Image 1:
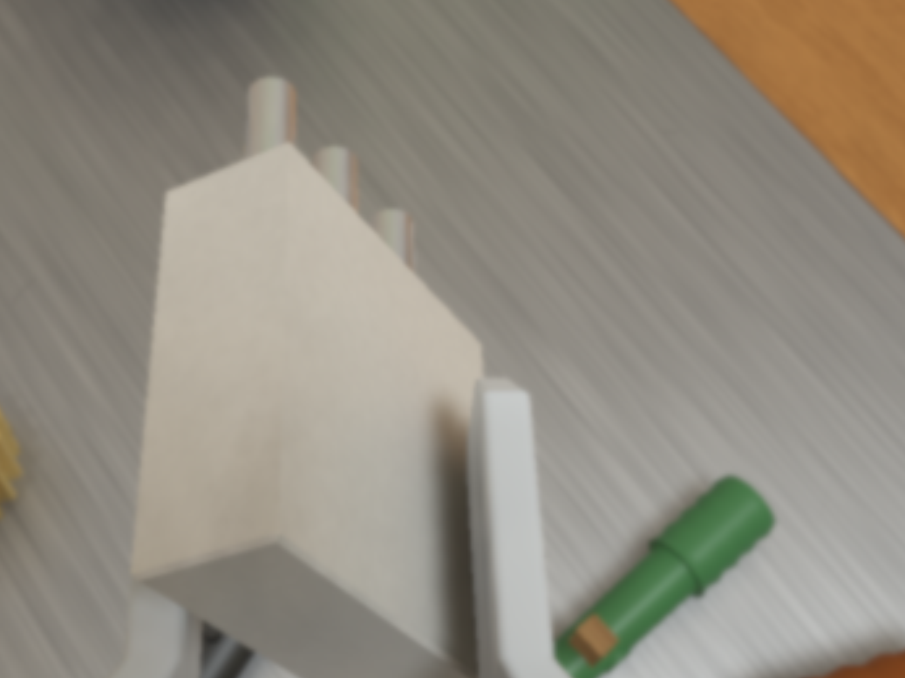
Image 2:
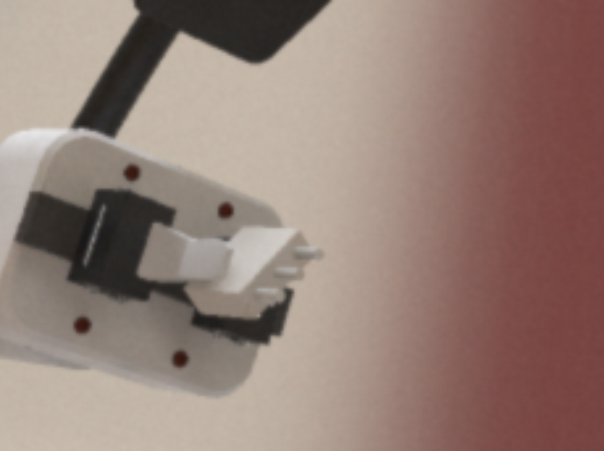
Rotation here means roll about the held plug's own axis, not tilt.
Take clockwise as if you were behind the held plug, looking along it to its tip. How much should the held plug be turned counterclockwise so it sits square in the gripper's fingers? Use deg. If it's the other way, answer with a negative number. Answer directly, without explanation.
-31

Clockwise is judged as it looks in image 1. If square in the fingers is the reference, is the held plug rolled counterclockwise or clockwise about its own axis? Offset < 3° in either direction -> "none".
Counterclockwise

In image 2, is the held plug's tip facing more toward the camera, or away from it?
Toward
